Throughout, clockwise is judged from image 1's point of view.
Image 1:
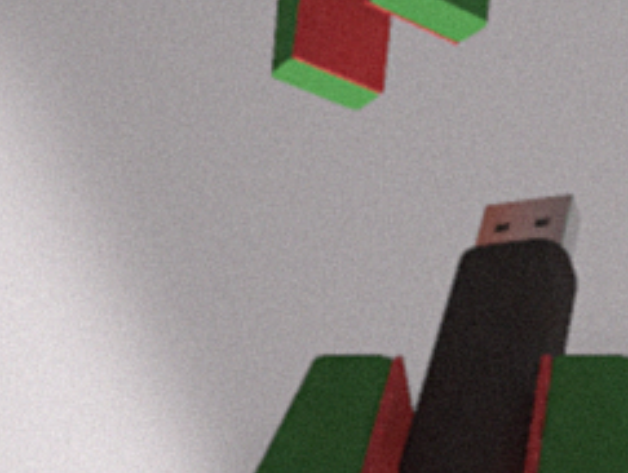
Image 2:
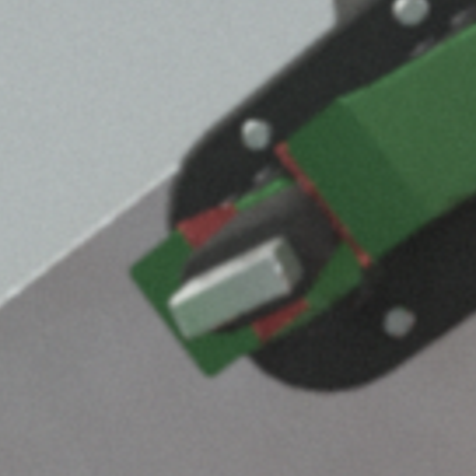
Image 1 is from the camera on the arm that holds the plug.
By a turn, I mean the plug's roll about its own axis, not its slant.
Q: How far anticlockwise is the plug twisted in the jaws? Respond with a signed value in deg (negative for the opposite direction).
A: 11
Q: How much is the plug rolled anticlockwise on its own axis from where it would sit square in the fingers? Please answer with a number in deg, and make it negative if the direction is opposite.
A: 11
